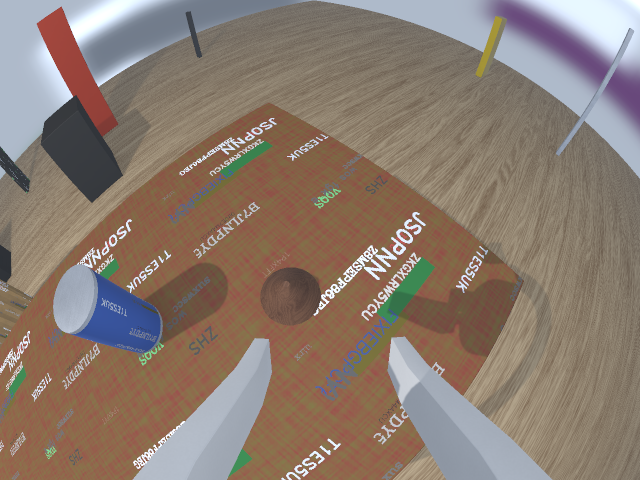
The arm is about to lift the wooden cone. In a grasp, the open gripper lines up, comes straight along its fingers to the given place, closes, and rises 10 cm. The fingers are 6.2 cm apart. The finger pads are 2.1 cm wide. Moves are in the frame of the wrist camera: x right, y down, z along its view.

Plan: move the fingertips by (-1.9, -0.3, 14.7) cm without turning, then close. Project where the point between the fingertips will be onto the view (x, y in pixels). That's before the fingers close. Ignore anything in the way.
(306, 294)

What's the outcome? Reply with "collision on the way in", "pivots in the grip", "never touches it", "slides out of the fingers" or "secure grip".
collision on the way in

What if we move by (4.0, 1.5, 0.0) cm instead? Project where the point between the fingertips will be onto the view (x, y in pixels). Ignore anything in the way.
(402, 378)

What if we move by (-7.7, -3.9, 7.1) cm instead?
(228, 267)

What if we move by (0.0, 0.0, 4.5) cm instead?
(327, 329)

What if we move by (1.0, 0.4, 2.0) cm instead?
(345, 349)
